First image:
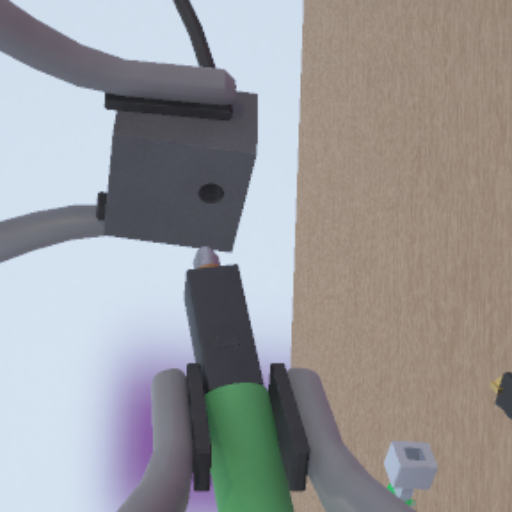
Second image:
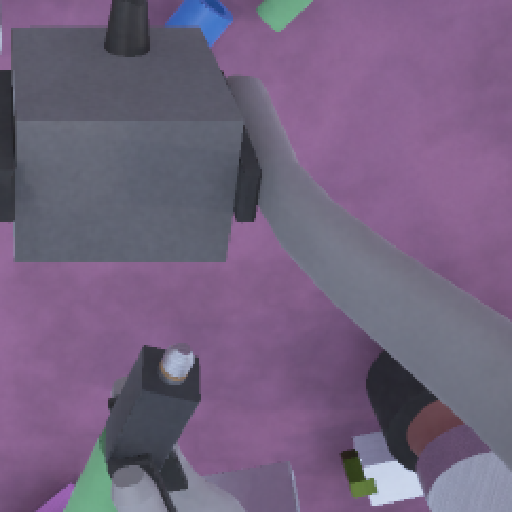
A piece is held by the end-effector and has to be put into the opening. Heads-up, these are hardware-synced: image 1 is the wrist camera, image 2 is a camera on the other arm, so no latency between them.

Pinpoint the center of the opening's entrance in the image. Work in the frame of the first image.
[211, 193]
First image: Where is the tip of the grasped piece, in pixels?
[204, 250]
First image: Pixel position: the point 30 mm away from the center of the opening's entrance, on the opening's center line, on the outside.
[202, 326]
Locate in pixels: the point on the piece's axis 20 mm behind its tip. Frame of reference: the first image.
[228, 375]
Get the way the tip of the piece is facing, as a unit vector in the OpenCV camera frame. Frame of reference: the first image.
[-0.13, -0.91, 0.40]
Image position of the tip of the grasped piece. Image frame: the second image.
[184, 348]
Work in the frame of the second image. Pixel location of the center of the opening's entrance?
[118, 176]
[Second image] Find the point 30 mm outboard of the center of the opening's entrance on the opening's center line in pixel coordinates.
[105, 375]
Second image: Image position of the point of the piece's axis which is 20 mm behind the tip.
[138, 434]
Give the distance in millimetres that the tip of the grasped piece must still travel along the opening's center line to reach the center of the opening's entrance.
24.3 mm
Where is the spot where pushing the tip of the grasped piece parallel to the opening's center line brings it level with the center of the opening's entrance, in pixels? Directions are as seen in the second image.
[201, 183]
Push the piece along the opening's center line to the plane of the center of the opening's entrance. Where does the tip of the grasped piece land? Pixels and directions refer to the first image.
[211, 145]
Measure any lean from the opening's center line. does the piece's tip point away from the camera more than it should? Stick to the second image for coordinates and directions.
no
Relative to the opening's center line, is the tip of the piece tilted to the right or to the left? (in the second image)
Right
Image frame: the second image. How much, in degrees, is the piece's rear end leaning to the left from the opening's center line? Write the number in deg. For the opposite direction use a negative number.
14
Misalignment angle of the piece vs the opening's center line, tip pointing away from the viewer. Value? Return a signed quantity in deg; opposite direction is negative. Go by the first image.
-13
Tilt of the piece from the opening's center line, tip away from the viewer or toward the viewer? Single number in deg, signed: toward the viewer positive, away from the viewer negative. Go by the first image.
13
